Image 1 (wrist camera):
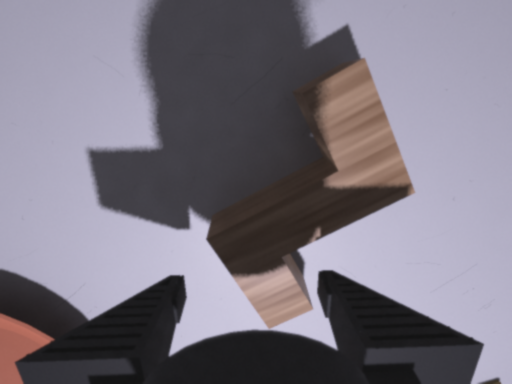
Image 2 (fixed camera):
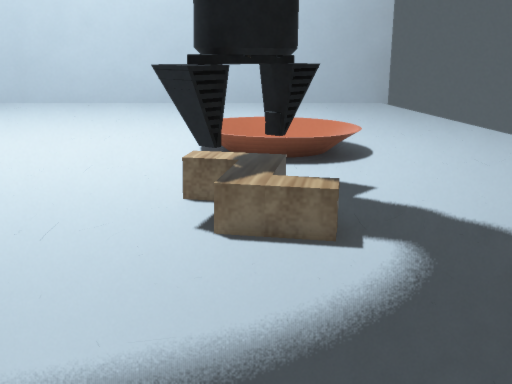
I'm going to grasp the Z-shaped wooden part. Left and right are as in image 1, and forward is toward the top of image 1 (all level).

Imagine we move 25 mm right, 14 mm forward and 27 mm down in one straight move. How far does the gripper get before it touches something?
About 20 mm

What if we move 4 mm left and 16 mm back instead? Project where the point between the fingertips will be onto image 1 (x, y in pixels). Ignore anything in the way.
[243, 311]

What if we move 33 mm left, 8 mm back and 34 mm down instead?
[196, 259]
